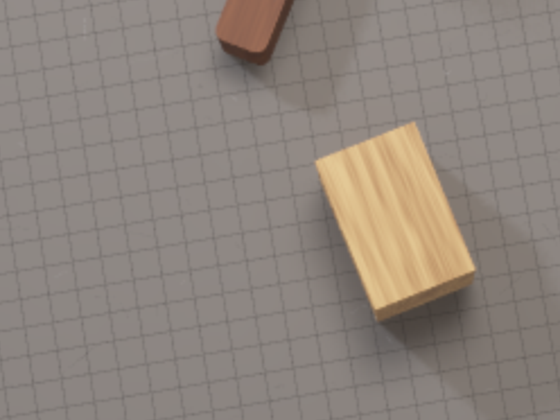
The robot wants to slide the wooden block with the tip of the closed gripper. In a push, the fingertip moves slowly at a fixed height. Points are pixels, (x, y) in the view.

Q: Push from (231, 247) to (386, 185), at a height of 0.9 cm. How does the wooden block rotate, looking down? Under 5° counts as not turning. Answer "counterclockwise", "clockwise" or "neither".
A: clockwise
